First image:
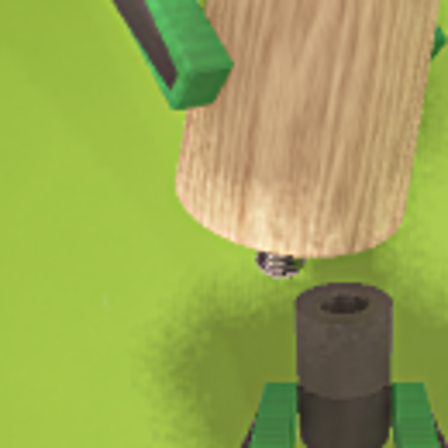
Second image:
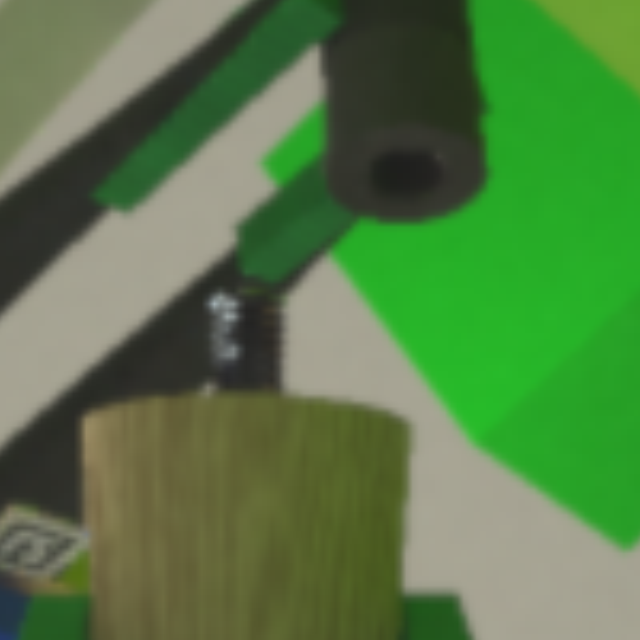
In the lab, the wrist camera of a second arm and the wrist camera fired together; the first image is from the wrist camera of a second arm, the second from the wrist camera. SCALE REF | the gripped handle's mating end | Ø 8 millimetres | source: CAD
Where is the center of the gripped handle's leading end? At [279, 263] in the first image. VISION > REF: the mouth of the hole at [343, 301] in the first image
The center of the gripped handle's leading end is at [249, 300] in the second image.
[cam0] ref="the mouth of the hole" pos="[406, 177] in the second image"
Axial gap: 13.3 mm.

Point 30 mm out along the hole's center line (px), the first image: [341, 136]
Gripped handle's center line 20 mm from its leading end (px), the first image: [297, 150]
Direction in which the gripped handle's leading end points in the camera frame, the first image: [-0.17, 0.74, 0.65]
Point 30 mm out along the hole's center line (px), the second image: [422, 423]
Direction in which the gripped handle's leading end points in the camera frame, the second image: [0.01, -0.99, 0.10]
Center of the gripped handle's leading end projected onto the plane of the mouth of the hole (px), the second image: [249, 198]
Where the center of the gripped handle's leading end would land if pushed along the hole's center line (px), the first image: [283, 339]

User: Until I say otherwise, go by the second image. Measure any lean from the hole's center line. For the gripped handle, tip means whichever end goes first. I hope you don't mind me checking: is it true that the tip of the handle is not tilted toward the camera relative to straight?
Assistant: No

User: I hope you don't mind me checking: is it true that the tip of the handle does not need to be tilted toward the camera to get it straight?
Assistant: Yes

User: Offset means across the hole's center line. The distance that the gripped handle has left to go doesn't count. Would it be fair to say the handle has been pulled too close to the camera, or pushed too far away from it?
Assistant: pushed

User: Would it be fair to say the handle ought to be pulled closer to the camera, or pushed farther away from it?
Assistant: pulled

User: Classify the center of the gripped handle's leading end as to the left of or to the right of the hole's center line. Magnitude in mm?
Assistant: Left, 16.9 mm

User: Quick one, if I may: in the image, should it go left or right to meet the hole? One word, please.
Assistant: right

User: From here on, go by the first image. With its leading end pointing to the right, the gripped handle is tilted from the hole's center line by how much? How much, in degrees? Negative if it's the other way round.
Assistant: -10

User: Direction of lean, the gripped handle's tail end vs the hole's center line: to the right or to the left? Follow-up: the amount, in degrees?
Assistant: Right, 10°
